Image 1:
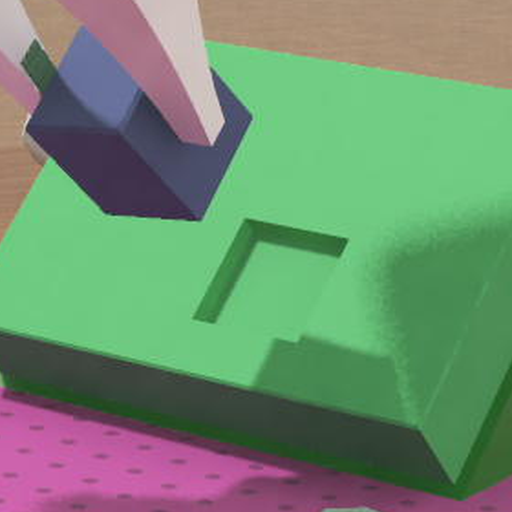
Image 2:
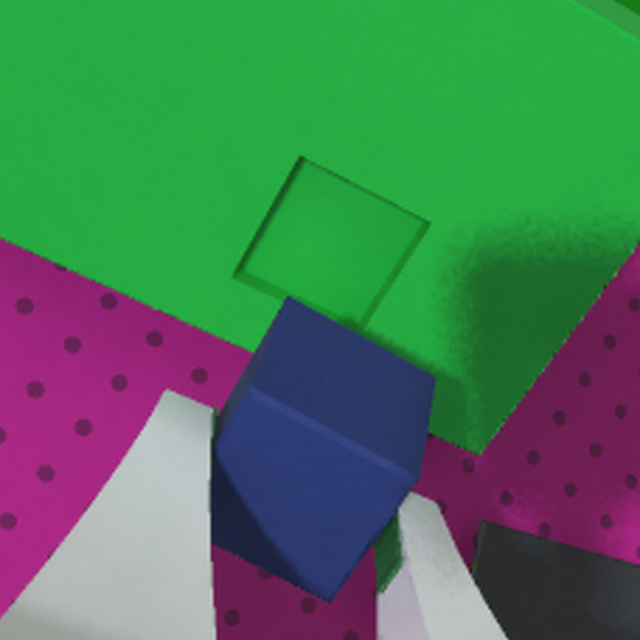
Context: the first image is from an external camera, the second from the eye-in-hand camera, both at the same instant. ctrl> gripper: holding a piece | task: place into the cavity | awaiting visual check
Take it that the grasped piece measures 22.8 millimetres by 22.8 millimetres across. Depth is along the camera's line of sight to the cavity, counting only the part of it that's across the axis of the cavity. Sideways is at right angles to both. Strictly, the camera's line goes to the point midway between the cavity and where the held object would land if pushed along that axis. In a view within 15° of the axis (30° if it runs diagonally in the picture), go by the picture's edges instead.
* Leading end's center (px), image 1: [181, 168]
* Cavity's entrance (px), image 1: [270, 279]
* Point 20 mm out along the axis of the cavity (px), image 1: [231, 219]
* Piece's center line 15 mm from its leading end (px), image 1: [136, 118]
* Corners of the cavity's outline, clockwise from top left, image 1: [244, 217], [349, 238], [297, 342], [191, 319]
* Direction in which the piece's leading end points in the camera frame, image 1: [0.46, 0.54, 0.71]
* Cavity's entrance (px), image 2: [330, 250]
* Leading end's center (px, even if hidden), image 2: [323, 397]
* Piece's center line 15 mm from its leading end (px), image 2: [306, 452]
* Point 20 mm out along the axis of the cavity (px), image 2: [332, 310]
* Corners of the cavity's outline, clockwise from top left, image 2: [299, 155], [432, 223], [358, 337], [230, 277]
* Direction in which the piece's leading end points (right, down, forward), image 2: [0.13, -0.53, 0.84]
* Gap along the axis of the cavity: 4.03 cm
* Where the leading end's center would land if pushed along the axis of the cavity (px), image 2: [320, 264]
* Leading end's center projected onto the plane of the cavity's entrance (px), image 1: [262, 291]

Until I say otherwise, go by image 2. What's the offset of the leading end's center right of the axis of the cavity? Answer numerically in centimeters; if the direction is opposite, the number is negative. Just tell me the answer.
-0.17

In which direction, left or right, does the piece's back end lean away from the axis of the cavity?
Left

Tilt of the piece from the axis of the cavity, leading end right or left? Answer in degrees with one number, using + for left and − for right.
-9

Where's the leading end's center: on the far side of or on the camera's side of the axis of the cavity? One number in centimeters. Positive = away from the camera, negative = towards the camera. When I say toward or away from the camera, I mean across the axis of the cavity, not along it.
+0.24

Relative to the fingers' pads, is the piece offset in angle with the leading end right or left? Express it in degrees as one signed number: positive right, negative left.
+10

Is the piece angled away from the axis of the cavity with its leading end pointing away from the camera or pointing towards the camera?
Away
